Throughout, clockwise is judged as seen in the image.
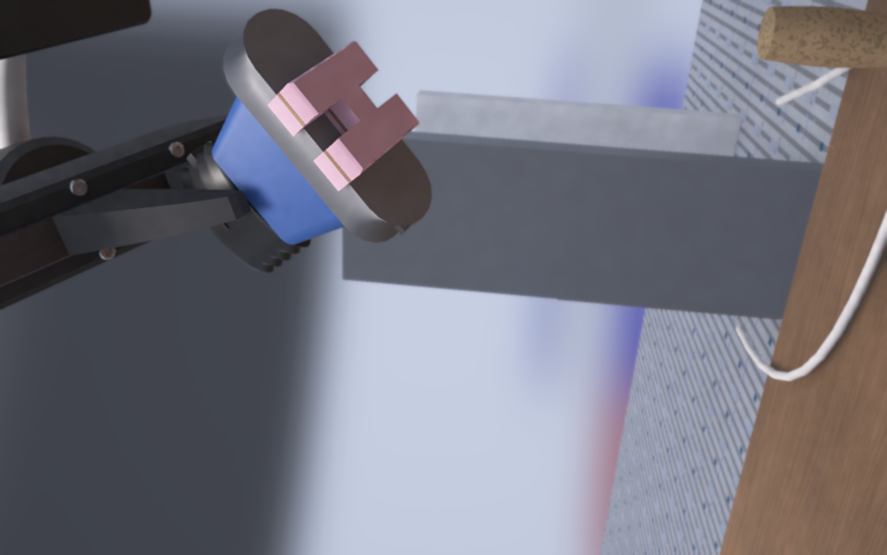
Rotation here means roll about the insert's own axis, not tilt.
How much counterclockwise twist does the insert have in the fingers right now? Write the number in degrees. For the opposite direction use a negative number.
11
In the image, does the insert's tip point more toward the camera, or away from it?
Toward
